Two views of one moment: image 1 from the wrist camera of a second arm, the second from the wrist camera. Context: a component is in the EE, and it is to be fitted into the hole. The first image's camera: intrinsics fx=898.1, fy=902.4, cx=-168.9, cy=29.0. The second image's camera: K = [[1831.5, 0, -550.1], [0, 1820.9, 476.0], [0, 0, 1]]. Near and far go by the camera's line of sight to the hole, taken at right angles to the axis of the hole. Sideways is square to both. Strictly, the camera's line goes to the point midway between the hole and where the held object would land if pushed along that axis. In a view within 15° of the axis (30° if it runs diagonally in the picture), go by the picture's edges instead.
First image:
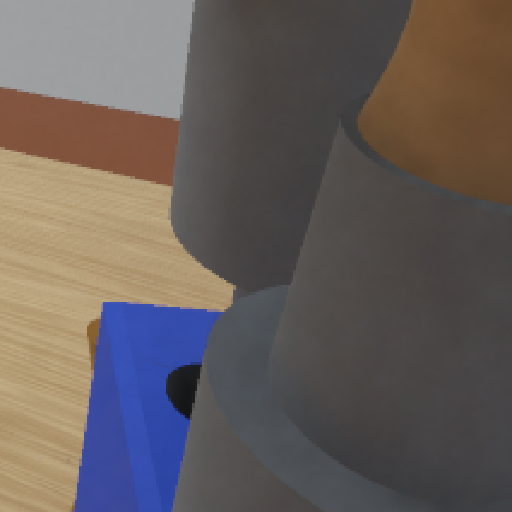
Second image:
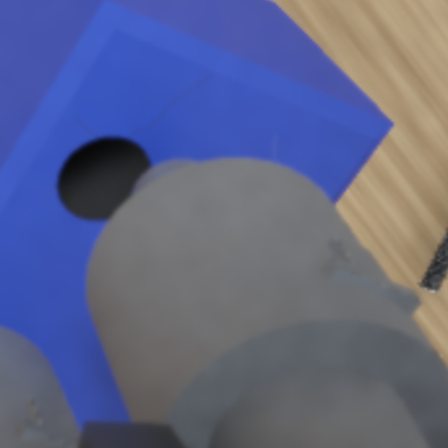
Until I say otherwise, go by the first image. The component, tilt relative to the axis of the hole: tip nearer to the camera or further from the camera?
Further
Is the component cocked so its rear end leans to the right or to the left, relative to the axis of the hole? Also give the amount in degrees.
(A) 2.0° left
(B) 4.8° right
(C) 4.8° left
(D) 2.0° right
A
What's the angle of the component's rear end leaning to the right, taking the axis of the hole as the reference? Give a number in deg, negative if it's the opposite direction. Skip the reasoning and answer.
-2.0
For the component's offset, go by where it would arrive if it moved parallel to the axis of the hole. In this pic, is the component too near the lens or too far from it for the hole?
Too far
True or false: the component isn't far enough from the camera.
False
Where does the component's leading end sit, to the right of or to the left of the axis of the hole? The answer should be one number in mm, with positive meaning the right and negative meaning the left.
+3
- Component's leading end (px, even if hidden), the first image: (265, 360)
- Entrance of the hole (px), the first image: (211, 396)
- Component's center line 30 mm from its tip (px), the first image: (325, 44)
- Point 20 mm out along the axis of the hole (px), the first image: (253, 201)
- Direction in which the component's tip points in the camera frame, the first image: [0.06, 0.91, 0.42]
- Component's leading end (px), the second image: (173, 195)
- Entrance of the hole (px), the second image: (104, 179)
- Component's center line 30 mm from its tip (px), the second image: (273, 383)
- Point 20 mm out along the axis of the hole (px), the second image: (170, 291)
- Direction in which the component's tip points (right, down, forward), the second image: [0.11, -0.54, 0.83]
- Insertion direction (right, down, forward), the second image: [0.06, -0.54, 0.84]
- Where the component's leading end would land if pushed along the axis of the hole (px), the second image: (163, 180)
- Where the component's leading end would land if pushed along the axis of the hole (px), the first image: (259, 386)
